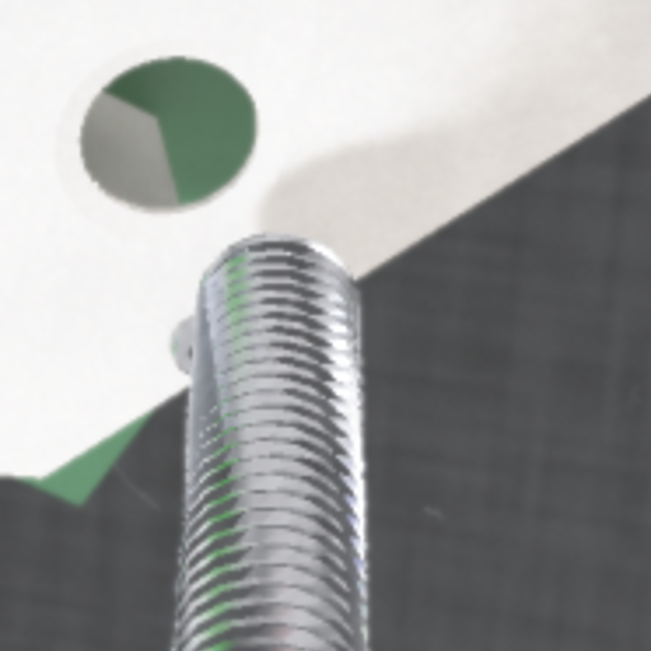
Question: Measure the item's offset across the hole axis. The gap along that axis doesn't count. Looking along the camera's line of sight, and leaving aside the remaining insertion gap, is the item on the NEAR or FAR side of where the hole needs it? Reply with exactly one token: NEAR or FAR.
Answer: FAR
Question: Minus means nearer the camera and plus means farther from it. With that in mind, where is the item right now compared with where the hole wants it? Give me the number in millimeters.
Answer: +9.4 mm
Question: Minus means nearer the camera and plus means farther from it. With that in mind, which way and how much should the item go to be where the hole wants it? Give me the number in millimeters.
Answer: -9.4 mm
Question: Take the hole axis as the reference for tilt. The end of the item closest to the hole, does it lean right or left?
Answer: It leans right.
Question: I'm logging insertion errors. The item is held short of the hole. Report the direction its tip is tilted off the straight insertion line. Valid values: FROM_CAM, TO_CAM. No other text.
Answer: FROM_CAM
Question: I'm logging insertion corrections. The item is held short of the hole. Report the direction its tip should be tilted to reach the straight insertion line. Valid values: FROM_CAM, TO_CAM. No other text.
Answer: TO_CAM
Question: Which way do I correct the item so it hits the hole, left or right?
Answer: left
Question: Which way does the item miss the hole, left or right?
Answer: right
